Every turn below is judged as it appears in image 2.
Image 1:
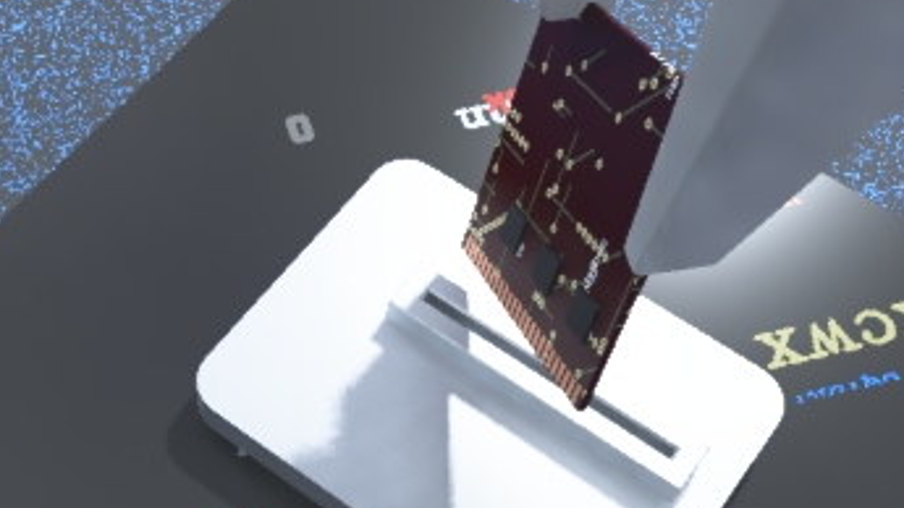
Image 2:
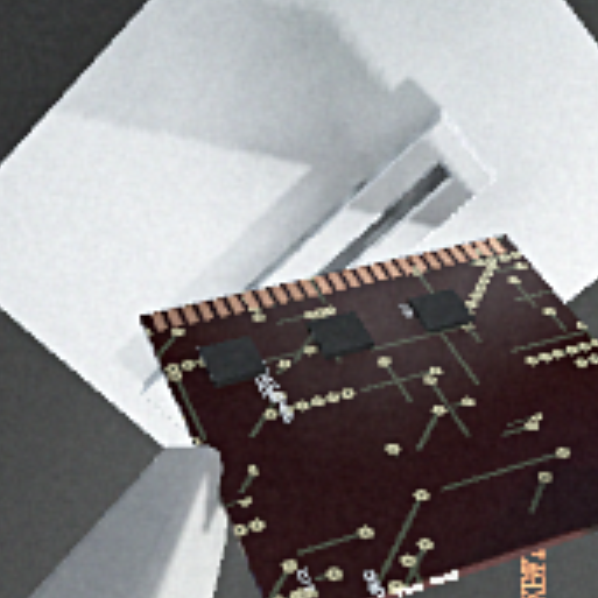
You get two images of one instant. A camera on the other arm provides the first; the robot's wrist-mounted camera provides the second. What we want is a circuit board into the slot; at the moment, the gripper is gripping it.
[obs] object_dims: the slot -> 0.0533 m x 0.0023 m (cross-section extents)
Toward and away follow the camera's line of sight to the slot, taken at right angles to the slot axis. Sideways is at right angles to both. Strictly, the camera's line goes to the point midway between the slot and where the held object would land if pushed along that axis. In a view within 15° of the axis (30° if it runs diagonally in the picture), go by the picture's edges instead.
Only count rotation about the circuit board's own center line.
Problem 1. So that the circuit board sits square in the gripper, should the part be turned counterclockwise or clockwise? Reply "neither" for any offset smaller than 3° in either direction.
counterclockwise

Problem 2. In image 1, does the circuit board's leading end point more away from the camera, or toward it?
away

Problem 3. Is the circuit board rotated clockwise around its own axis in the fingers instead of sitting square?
yes
